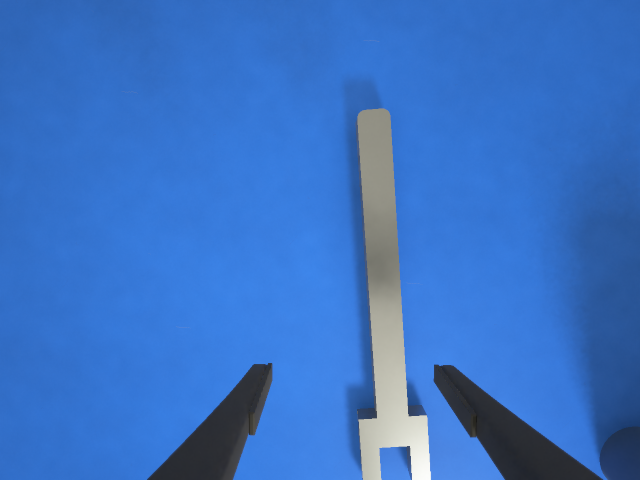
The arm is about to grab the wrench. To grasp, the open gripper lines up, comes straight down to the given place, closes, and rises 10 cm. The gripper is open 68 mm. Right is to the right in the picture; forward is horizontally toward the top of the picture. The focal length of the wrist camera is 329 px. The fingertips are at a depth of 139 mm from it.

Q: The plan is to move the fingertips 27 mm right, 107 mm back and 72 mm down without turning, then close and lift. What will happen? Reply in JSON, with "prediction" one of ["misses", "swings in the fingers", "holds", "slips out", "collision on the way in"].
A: {"prediction": "swings in the fingers"}
